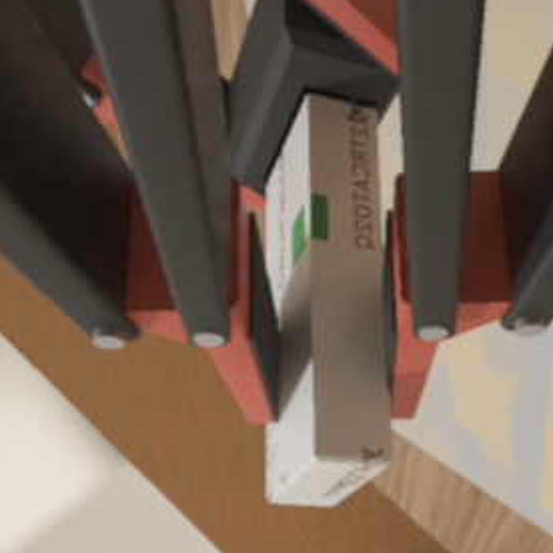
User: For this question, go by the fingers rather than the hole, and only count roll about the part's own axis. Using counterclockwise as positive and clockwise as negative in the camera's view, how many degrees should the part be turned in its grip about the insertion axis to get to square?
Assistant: +21°
